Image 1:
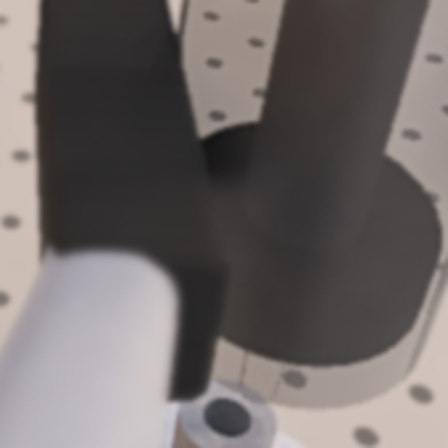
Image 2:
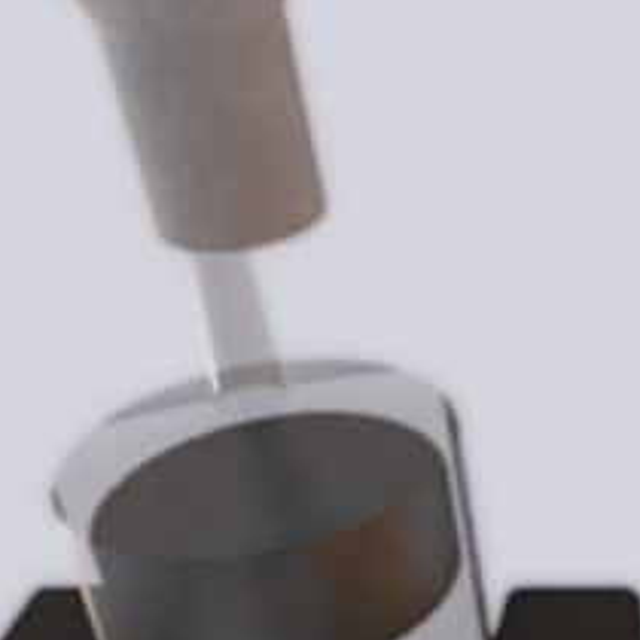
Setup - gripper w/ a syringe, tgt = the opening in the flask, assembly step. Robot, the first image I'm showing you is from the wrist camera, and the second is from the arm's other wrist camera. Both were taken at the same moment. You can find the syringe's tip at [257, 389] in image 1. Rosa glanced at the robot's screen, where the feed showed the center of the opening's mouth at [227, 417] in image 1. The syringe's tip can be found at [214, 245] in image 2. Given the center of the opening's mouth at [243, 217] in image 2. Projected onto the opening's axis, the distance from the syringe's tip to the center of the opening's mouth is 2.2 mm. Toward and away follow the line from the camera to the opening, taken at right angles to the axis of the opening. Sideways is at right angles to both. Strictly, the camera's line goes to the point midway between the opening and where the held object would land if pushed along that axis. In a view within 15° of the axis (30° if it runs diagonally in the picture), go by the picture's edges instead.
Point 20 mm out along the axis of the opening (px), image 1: [262, 244]
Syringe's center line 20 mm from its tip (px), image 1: [299, 222]
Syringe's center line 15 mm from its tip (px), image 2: [272, 485]
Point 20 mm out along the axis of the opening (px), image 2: [321, 528]
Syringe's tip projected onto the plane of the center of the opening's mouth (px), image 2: [204, 207]
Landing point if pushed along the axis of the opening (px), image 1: [253, 406]

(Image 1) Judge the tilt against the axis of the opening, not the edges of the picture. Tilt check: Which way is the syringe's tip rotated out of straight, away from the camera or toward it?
The tip is rotated 3.0° away from the camera.

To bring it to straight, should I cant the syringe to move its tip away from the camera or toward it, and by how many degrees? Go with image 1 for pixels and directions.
Tip toward the camera, 3.0°

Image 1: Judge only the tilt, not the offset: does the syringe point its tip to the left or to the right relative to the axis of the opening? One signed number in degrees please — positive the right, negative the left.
-1.0

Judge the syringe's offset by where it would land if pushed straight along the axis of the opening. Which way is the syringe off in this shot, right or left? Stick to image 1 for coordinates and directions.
It's off to the right.

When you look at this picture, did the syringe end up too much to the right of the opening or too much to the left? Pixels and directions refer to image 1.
right

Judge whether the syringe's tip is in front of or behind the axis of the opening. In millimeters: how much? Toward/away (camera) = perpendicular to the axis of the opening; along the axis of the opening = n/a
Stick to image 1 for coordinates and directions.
1.9 mm behind

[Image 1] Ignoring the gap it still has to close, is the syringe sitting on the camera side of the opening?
No

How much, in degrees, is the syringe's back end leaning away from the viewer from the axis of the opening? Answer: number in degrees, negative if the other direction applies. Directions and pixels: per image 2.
-2.9
